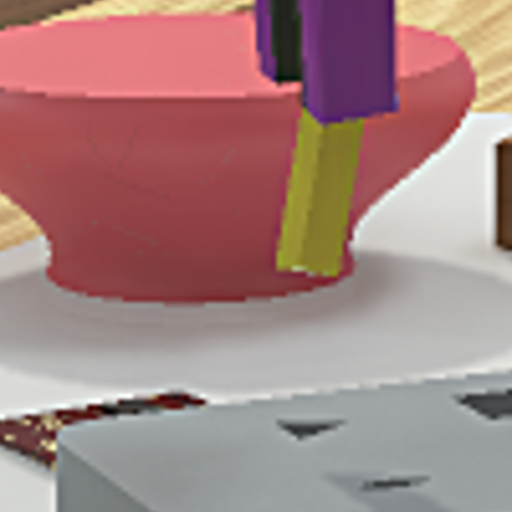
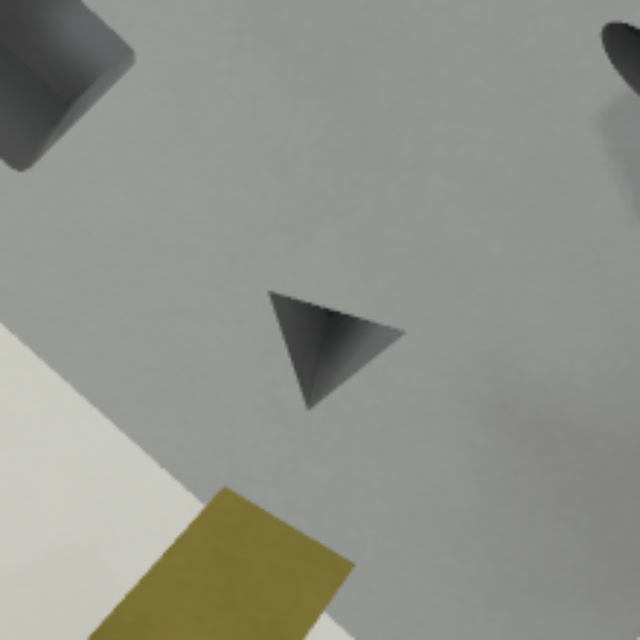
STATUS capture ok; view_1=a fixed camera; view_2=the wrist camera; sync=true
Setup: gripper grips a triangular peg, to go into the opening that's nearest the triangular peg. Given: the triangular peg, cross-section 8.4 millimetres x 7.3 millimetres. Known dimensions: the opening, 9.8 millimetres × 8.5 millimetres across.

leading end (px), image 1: (303, 271)
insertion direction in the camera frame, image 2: [0.19, -0.32, 0.93]
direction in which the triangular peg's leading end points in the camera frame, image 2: [0.48, -0.24, 0.84]
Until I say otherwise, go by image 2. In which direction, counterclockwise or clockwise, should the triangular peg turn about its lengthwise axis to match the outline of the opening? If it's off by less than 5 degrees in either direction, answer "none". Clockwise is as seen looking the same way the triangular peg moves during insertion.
none
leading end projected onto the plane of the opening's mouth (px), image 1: (306, 427)
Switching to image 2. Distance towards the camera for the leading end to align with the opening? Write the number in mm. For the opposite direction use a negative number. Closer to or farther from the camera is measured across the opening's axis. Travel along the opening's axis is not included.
0
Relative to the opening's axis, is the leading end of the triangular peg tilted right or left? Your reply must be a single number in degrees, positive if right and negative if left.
18
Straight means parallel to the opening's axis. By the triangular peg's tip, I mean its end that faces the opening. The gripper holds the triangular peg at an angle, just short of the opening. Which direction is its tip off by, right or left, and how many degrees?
Right, 18 degrees
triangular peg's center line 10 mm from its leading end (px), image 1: (316, 194)
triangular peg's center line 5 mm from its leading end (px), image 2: (235, 612)
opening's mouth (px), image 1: (307, 428)
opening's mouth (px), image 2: (327, 345)
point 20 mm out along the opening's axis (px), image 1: (305, 276)
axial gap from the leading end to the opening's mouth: 21 mm
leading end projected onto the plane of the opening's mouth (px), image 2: (323, 348)
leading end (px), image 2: (278, 557)
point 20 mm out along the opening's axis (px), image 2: (284, 545)
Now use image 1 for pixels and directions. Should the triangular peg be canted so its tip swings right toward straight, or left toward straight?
Right
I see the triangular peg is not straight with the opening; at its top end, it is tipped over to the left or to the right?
It is tipped to the right.
